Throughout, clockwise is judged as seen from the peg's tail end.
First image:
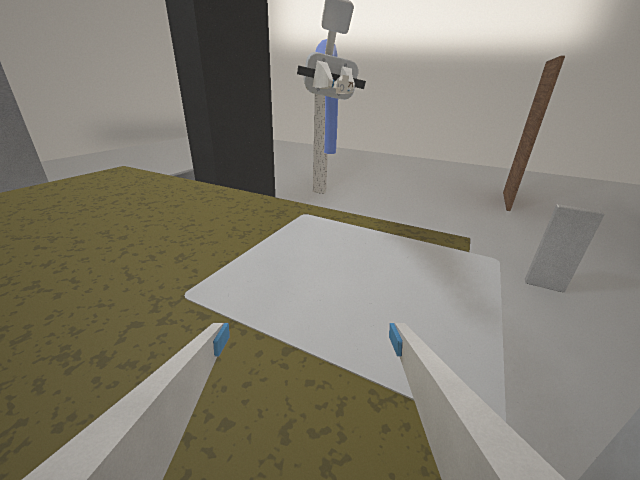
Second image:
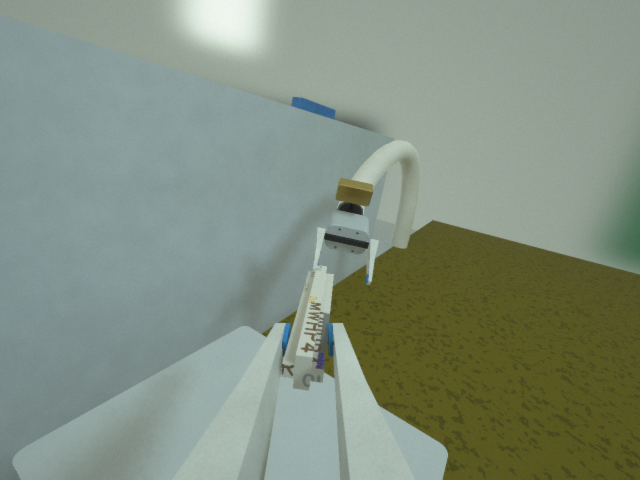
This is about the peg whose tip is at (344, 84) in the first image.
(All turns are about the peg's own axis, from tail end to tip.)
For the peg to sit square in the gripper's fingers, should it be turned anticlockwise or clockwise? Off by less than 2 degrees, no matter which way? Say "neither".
Anticlockwise
